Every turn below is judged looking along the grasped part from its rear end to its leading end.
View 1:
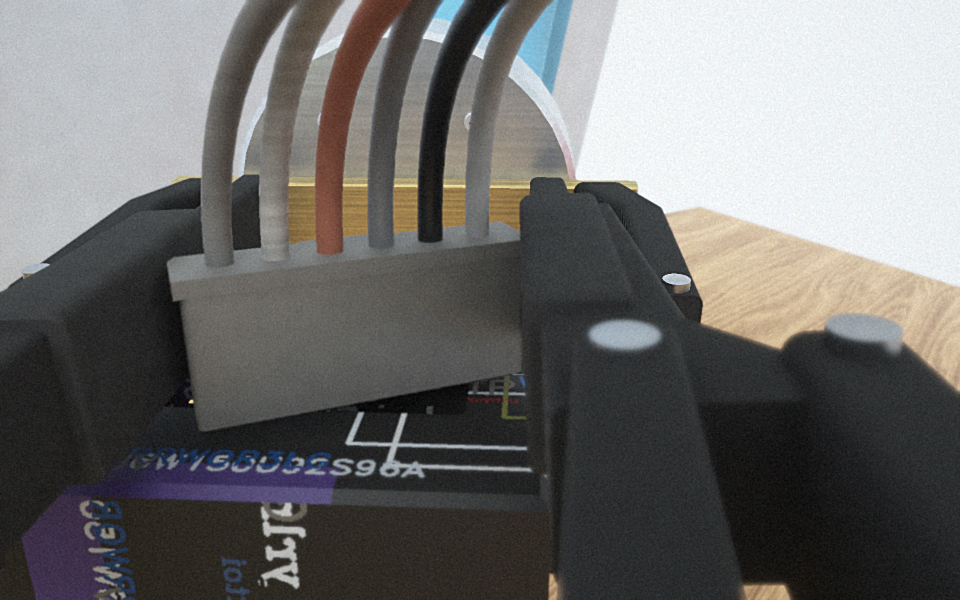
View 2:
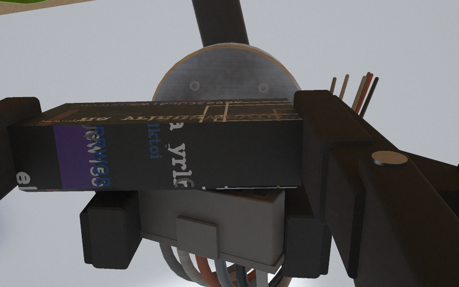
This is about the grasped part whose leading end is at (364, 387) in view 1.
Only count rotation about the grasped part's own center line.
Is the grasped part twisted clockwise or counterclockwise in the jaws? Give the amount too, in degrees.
25° counterclockwise
